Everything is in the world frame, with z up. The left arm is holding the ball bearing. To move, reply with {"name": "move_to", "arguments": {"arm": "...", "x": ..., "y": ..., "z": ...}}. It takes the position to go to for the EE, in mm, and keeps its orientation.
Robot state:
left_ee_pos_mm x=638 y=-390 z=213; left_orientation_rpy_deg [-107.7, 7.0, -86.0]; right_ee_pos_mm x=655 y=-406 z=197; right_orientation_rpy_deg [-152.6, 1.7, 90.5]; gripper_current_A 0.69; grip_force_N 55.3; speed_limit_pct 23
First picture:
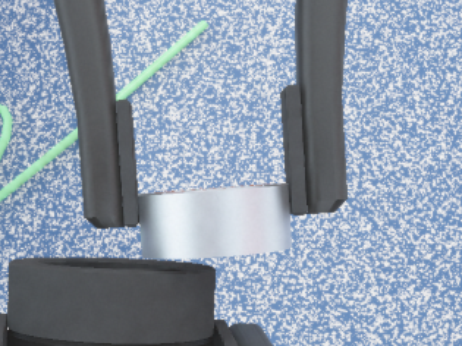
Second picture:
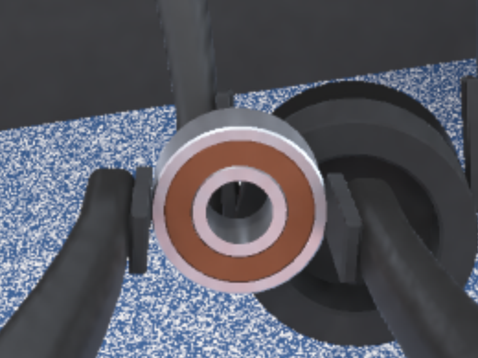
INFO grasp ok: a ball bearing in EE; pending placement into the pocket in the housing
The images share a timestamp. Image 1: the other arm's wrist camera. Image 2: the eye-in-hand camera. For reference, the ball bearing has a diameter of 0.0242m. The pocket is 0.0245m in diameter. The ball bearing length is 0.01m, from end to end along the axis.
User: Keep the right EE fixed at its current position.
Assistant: {"name": "move_to", "arguments": {"arm": "right", "x": 655, "y": -406, "z": 197}}
